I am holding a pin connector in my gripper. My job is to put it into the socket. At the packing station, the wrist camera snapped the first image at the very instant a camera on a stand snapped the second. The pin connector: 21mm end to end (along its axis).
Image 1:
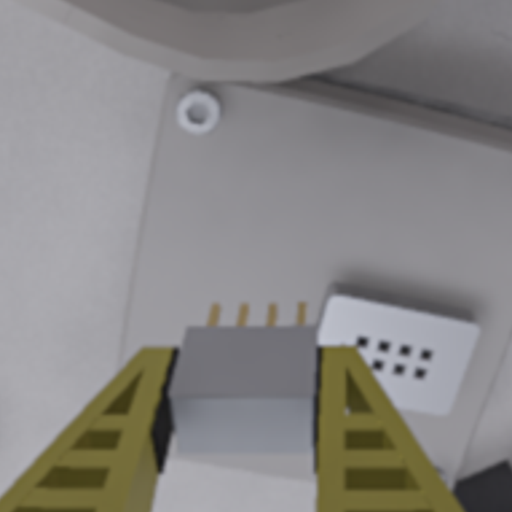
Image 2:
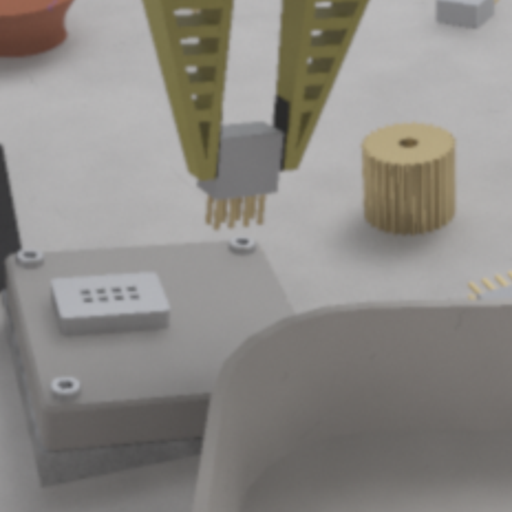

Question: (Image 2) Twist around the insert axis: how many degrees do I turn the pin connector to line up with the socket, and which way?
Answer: 15.5°, clockwise
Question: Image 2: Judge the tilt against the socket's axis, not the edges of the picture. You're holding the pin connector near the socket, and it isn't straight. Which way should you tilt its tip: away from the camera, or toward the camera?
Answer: away
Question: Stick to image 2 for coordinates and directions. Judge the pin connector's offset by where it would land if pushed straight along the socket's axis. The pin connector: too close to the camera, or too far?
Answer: Too close
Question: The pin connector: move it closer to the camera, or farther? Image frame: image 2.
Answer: Farther
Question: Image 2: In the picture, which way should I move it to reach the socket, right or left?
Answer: left
